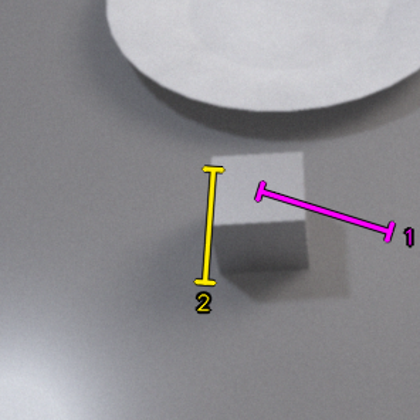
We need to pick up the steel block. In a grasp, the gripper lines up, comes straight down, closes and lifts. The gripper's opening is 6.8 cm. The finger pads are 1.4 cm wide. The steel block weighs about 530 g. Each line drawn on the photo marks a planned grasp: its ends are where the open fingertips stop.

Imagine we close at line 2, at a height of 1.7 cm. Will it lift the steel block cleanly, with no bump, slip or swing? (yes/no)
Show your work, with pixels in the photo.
Open fingertips: [213, 169] and [205, 282]
Way in: clear.
The fingers overlap it by 2.1 cm from their tips.
Width at the pads: 4.0 cm
Once gripped, the pads press on it head-on.
Weight: about 530 g
Center of mass: [261, 213], 2.1 cm horizontally from the middle of where it's gripped
The pads can hold that.
Answer: yes
